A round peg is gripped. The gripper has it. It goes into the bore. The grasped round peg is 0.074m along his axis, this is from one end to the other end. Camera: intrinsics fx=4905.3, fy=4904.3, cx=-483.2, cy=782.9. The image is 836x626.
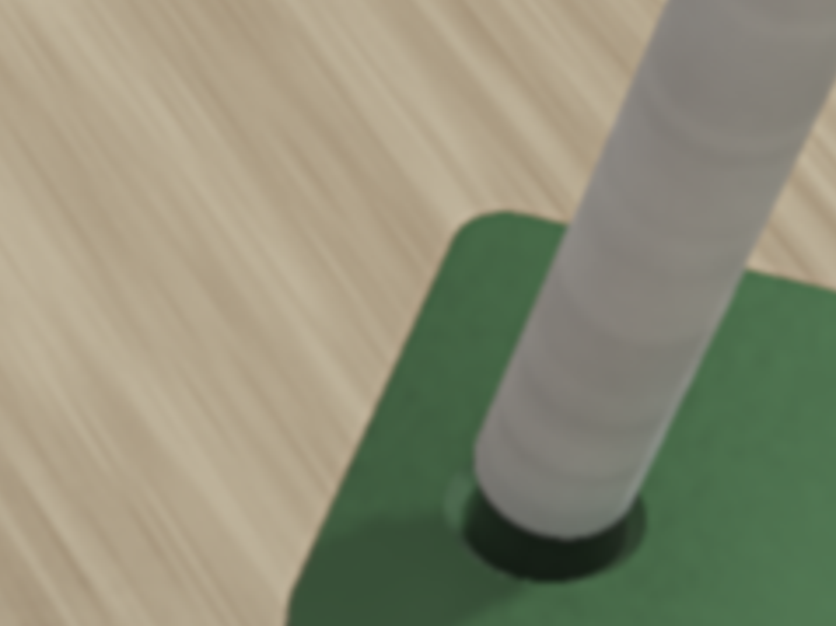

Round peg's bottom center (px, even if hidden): x=552, y=475
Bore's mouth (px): x=545, y=512
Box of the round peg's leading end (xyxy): [486, 419, 618, 531]
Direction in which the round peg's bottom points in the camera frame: [-0.07, 0.49, 0.87]
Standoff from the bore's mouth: 3 mm
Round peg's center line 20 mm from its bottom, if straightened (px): x=596, y=211
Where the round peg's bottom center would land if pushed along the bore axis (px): x=545, y=512
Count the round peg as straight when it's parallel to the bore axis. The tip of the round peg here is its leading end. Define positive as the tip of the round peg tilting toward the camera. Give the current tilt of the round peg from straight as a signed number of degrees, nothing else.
-10
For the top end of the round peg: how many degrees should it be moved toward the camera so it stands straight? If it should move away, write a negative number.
-10°
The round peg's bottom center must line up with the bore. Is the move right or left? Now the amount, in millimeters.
0 mm
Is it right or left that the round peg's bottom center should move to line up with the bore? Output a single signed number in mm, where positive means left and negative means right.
0
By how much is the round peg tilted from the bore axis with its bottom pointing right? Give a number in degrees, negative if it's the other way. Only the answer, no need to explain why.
-9
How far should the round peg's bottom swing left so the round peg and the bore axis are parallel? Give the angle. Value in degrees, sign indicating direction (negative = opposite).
-9
